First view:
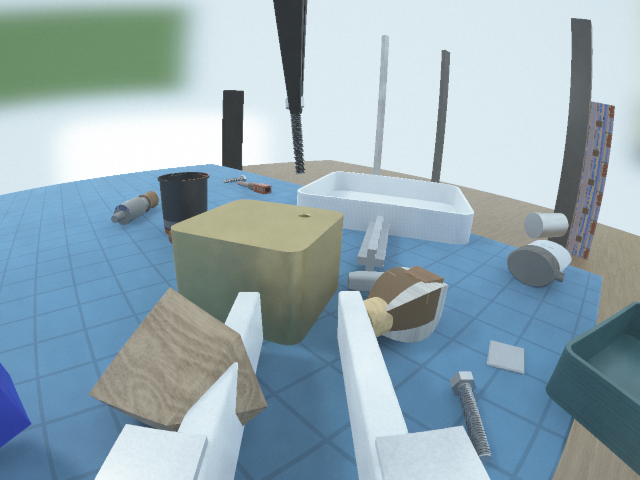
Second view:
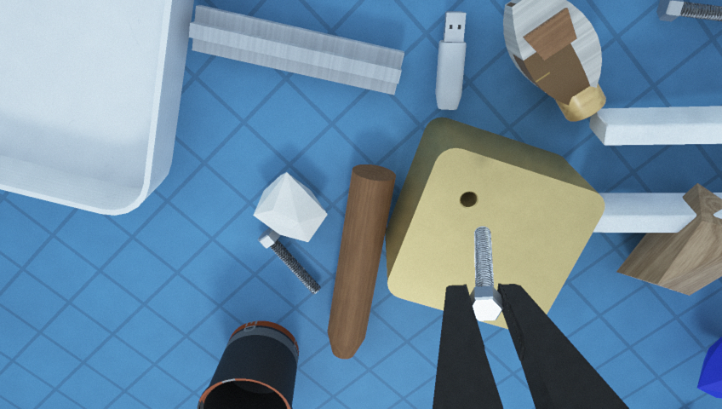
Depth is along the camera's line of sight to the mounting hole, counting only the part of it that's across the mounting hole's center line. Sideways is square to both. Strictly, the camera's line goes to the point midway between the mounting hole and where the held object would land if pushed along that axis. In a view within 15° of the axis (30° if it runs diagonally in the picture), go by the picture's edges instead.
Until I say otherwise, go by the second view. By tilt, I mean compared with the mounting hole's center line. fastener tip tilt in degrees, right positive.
11
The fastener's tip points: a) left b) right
b
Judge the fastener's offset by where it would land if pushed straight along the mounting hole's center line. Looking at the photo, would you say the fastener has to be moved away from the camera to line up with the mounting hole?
No
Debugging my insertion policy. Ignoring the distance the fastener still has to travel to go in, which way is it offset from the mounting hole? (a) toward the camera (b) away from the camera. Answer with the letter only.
b
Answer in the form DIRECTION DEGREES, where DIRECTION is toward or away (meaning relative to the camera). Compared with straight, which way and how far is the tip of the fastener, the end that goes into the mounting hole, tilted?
toward 4
